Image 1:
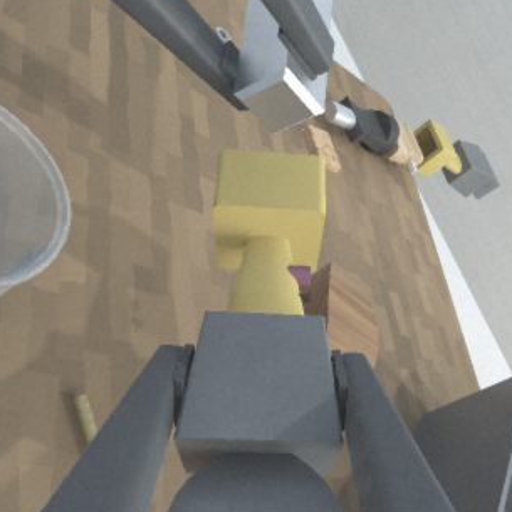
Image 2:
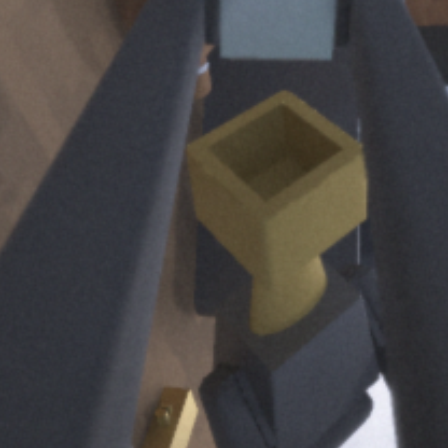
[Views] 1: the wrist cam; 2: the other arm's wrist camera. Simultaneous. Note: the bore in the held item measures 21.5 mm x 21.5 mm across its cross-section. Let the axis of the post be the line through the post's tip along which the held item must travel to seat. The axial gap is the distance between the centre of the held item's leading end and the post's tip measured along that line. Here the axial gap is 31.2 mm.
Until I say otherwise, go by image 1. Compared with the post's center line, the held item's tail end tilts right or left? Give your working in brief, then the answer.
Leading end at (270, 187)
50 mm back along its center line: (264, 337)
If it were straight, that would be at (253, 343)
The difference has a component of 9.9 px right
At about 3.88 px/mm, that's 9.9 / 3.88 = 2.6 mm
Its tail end leans asin(2.6 / 50) = 3° that way, so its leading end points left
Final answer: right
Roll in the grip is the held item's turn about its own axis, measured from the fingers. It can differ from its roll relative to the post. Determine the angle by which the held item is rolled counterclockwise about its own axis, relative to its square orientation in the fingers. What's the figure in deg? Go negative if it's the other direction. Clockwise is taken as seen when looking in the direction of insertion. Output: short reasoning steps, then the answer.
Across its leading end, its midline runs from (220, 184) to (320, 190)
Square in the fingers, that would run from (220, 184) to (320, 190)
So it's rolled about 0°
Final answer: 0
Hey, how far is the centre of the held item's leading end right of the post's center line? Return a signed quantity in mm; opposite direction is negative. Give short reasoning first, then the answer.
Leading end at (270, 187), post at (278, 107)
Gap along the axis ≈ 31.2 mm
Pushed straight on, it lands at (279, 107)
Its miss has a component of 1.0 px right
Scale that way ≈ 3.17 px/mm
Offset = 1.0 / 3.17 = 0.3 mm
Final answer: 0.3
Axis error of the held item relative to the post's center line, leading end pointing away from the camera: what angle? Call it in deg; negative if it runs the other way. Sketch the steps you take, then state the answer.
If it were straight, the held item would be seen about 53° from end-on
It's seen about 48° from end-on
Its tail end leans 53 - 48 = 5° toward the camera, so its leading end points away from the camera
Final answer: 5
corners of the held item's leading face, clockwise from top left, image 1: (218, 147), (325, 155), (315, 221), (222, 216)
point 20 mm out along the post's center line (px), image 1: (273, 157)
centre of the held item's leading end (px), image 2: (274, 148)
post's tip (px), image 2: (277, 33)
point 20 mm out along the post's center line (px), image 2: (274, 109)
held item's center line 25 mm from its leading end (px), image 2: (282, 229)
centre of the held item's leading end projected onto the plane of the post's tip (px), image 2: (278, 32)
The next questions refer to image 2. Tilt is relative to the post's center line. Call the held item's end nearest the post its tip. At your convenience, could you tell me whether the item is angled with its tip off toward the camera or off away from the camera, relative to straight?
Away
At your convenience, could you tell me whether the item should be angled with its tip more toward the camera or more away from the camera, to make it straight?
Toward
